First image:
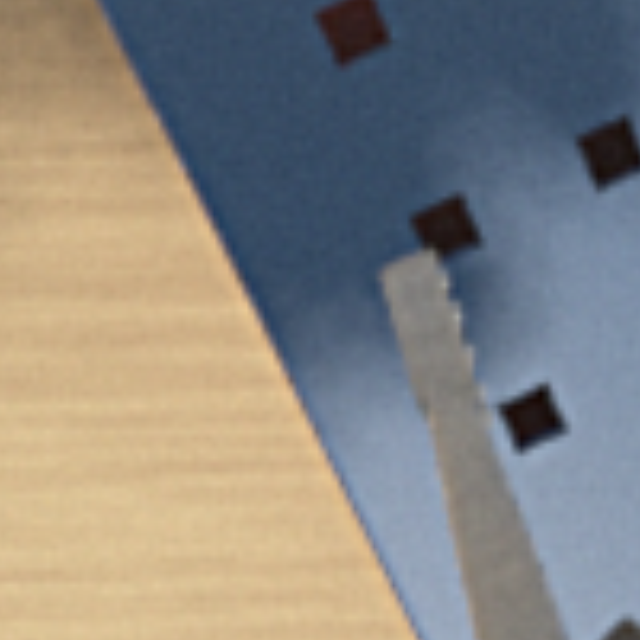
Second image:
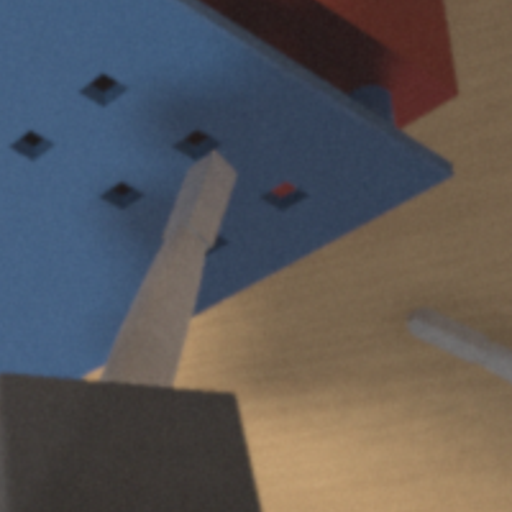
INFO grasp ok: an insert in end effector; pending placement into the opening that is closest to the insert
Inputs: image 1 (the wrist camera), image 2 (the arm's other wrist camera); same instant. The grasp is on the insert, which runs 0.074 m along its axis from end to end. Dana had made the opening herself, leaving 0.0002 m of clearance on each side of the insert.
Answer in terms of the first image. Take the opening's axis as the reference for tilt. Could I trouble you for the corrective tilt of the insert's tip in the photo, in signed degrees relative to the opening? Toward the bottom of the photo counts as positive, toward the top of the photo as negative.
+20.2°

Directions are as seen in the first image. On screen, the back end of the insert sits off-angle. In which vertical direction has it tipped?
Down

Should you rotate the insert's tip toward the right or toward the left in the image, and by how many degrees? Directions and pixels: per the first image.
Toward the right, 5.8°

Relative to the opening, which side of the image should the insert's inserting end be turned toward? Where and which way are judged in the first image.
Right

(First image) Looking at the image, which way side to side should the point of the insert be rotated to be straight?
Right

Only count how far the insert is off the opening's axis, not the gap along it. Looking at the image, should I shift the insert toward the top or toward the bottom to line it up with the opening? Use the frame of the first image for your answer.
Shift it toward the top of the image.

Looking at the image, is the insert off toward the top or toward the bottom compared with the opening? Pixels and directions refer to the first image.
It's off toward the bottom of the image.

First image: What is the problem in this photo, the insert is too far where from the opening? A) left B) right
A

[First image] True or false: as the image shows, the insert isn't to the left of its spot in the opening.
False

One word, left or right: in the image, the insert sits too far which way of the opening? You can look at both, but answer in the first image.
left
